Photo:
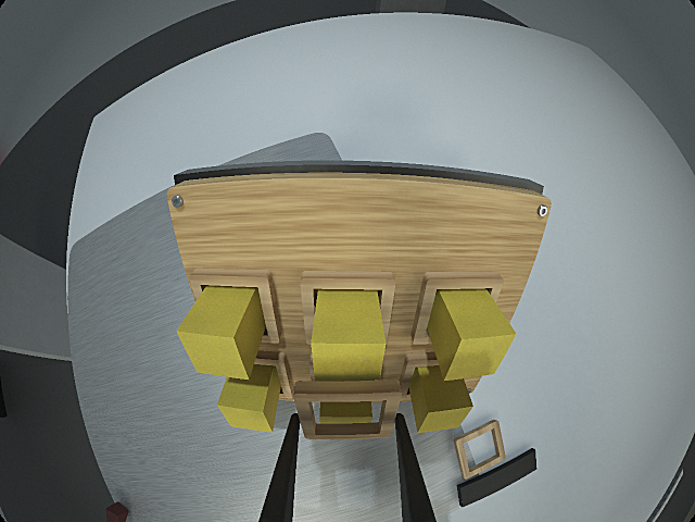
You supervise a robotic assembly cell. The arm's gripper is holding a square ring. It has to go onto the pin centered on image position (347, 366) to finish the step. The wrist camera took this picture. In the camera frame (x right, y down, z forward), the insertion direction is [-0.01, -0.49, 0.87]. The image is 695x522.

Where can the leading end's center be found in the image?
x=347, y=407
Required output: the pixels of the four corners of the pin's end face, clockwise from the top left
x=310, y=342, x=385, y=343, x=378, y=385, x=315, y=384
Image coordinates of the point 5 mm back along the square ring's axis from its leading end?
x=347, y=419
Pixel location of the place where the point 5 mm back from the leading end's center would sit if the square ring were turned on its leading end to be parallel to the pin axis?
x=347, y=419
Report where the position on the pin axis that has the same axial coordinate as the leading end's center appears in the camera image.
x=347, y=374
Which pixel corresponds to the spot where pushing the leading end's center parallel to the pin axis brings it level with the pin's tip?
x=347, y=400
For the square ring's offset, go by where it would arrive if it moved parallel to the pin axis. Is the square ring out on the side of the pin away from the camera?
Yes
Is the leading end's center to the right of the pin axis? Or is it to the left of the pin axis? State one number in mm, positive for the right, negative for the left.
0
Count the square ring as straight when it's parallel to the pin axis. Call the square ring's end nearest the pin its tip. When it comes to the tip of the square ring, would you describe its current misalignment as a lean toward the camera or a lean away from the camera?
Away
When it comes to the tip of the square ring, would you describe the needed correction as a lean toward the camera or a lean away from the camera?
Toward
